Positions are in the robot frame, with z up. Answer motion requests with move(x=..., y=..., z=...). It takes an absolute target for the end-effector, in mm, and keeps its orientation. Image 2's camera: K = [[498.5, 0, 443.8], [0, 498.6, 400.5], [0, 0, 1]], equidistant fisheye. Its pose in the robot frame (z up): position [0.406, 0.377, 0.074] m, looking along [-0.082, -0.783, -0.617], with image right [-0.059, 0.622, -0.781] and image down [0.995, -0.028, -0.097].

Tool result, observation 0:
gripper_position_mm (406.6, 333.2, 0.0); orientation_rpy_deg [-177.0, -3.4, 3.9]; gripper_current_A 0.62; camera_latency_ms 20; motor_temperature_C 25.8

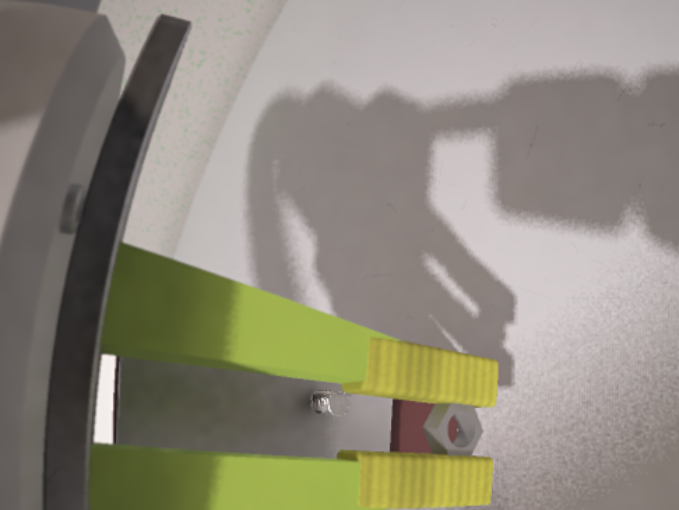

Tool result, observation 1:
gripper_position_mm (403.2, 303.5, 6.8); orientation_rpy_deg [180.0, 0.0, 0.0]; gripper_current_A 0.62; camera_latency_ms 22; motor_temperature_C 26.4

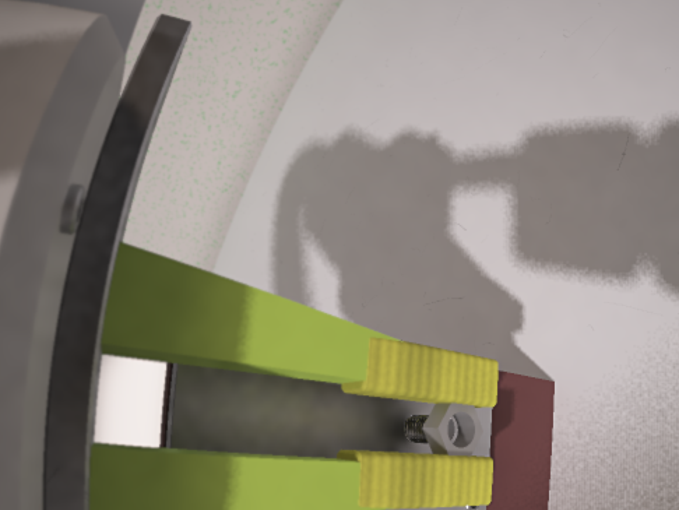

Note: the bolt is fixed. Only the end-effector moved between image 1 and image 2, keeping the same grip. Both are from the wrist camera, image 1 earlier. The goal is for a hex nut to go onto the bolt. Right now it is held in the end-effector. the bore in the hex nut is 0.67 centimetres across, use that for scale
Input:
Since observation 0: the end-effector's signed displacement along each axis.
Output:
(-3.4, -29.7, 6.8)

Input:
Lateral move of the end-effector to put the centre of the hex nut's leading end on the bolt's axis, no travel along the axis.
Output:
move(x=403.2, y=303.5, z=6.8)
